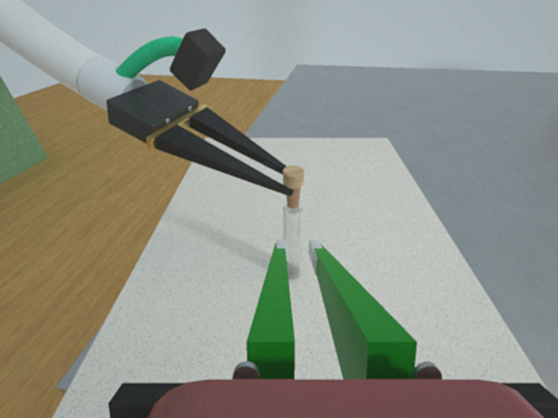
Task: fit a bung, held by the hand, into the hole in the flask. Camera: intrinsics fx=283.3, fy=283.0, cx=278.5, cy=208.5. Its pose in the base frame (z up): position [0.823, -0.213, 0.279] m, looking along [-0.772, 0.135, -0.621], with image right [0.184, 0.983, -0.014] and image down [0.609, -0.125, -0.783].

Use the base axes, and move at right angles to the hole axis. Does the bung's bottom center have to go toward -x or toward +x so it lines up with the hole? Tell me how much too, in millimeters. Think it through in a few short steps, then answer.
Move to the right ≈ -0.1 mm, along [0.23, 0.97, 0.00]
Move away from the viewer ≈ 2.1 mm, along [-0.97, 0.23, 0.00]
x: -0.1 × 0.23 + 2.1 × -0.97 = -2.1 mm
Final answer: -x, 2.1 mm

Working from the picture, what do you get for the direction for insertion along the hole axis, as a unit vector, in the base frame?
[0.00, 0.00, -1.00]

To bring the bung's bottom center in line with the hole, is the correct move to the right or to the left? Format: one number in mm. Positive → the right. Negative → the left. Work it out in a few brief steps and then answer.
Bottom at (292, 204), hole at (292, 209)
Gap along the axis ≈ 6.9 mm
Pushed straight in, it lands at (292, 210)
Its miss has a component of 0.1 px to the right
Scale that way ≈ 0.99 px/mm
Offset = 0.1 / 0.99 = 0.1 mm
Final answer: -0.1

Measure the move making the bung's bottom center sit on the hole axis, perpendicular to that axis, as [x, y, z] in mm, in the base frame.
[-2.0, 0.4, 0.0]

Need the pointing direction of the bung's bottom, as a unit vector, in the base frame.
[0.00, 0.00, -1.00]

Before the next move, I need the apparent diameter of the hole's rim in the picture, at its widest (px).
14 px

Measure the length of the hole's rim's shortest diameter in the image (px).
9 px

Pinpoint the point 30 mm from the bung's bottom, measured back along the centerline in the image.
(293, 179)

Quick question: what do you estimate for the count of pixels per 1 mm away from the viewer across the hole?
0.6

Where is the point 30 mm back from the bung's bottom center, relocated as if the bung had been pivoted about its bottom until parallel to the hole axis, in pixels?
(293, 179)

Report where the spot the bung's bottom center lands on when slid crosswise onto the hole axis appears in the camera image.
(292, 203)
